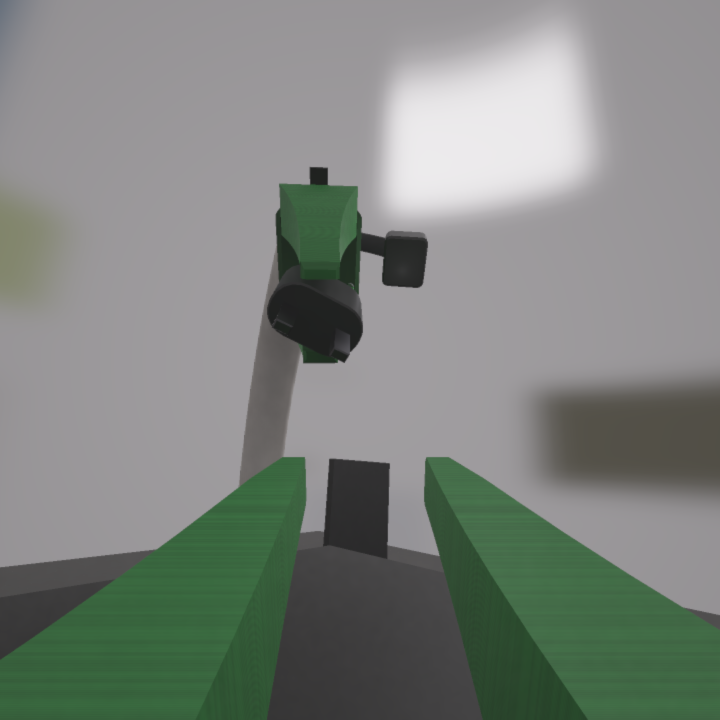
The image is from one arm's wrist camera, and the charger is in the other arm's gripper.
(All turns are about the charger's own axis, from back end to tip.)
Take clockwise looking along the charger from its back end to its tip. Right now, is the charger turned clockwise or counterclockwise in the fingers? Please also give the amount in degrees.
counterclockwise, 27°
